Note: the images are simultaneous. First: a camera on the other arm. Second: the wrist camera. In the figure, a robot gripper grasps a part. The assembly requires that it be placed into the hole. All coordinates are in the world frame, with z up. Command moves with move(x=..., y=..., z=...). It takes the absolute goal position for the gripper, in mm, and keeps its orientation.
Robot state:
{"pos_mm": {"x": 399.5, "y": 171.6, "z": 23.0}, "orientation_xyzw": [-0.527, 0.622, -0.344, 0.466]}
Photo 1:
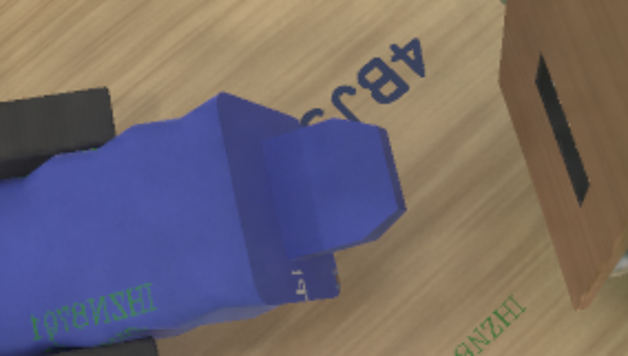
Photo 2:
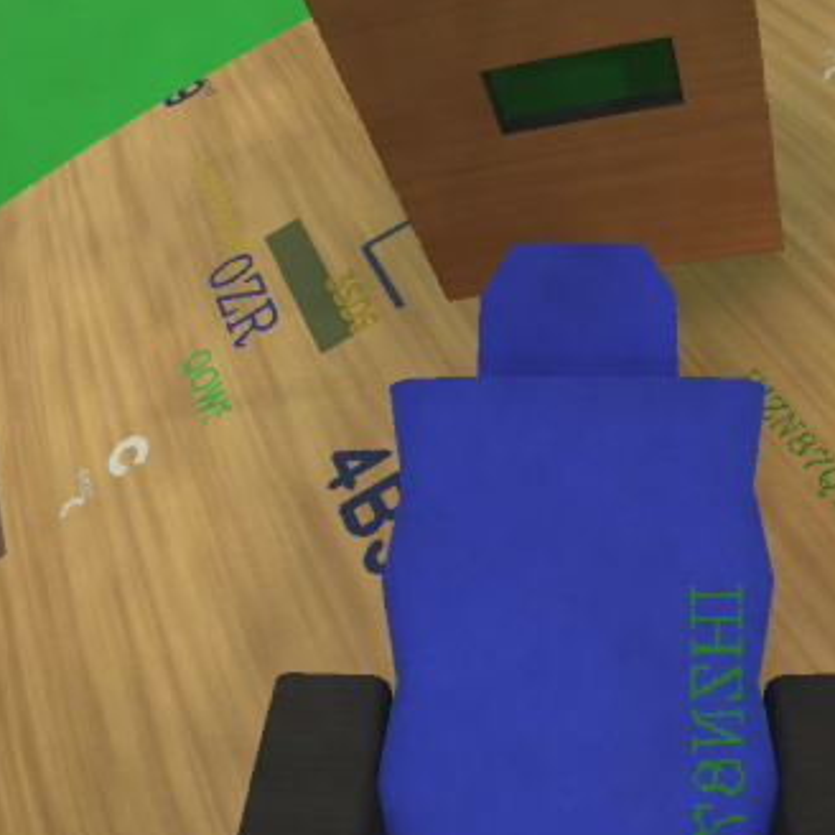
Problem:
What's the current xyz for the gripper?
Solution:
{"x": 399.5, "y": 171.6, "z": 23.0}
